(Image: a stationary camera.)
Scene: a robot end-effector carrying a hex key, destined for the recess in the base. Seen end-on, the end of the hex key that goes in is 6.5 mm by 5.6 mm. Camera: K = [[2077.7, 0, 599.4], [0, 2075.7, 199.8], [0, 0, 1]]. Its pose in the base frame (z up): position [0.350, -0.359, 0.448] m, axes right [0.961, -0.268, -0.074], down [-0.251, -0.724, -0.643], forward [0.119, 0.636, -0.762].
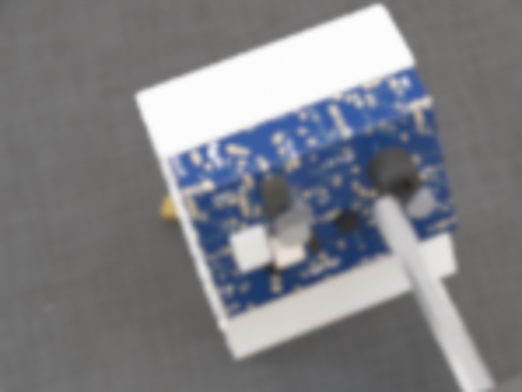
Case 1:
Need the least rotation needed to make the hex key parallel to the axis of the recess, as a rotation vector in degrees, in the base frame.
[0, 0, 0]
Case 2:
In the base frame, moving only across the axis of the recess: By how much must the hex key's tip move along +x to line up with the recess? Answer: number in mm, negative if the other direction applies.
5.7
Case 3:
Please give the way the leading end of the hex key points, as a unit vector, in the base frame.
[-0.16, 0.99, 0.00]
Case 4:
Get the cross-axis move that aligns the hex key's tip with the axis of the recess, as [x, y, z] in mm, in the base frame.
[5.7, 0.9, -0.6]
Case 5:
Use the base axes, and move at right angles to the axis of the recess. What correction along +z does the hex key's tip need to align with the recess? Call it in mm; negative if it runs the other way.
-0.6
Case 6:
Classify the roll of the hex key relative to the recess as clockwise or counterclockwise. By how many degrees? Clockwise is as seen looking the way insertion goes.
Can't tell exactly from this view: probably between 30° clockwise and 18° counterclockwise. A closer look or another angle would help.
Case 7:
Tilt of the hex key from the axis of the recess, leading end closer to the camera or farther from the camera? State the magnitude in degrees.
0°
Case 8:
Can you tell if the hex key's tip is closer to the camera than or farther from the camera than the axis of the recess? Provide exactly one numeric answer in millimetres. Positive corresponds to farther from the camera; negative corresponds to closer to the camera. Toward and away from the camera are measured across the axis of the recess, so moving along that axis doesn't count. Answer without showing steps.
-1.5
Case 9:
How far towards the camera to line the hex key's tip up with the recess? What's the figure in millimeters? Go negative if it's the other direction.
-1.5
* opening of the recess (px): (401, 188)
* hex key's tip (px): (384, 205)
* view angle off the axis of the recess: 49°
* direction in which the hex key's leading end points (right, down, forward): [-0.42, -0.67, 0.61]
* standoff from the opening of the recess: 3.7 mm
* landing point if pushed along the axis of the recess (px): (378, 195)
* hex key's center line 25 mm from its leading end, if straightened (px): (421, 277)
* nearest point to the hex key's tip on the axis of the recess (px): (406, 198)
